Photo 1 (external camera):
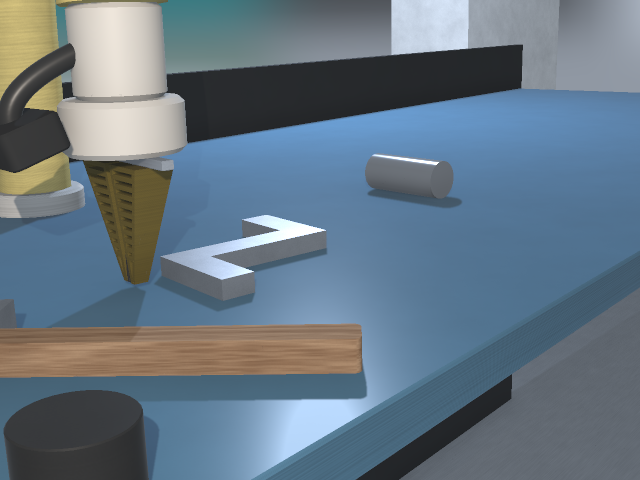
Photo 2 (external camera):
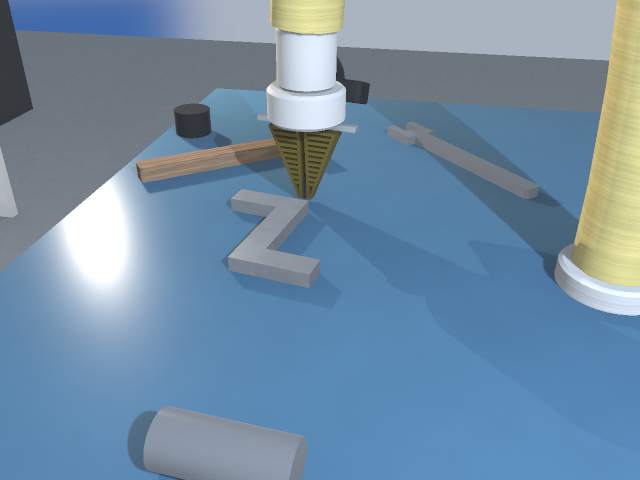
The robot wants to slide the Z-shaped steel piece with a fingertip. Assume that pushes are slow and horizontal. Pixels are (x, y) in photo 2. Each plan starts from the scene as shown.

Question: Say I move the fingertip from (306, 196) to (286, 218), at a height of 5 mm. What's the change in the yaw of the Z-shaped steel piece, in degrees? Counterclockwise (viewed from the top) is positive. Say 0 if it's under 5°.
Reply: 0

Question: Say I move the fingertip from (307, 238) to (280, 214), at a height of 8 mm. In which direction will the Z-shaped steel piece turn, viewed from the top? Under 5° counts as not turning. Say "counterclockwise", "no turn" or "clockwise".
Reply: counterclockwise

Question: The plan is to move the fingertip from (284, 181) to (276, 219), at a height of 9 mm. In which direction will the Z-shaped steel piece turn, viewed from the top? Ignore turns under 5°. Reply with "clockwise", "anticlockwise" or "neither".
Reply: neither

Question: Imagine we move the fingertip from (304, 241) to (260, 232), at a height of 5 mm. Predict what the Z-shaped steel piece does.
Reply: It slides along with almost no turn.

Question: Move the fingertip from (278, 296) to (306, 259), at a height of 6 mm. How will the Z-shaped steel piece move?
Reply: It slides, and turns counterclockwise by about 15° (seen from above).

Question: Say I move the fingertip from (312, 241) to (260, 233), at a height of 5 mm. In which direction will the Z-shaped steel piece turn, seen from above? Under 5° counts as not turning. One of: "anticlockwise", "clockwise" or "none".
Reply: none

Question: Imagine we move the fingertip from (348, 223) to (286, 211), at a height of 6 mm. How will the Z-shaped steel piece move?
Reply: It slides, and turns counterclockwise by about 15° (seen from above).

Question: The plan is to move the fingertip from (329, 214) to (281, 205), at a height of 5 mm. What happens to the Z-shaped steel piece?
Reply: It slides, and turns counterclockwise by about 20° (seen from above).

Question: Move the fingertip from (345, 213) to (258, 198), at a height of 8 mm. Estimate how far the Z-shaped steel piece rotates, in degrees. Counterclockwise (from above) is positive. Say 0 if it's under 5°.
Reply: 34
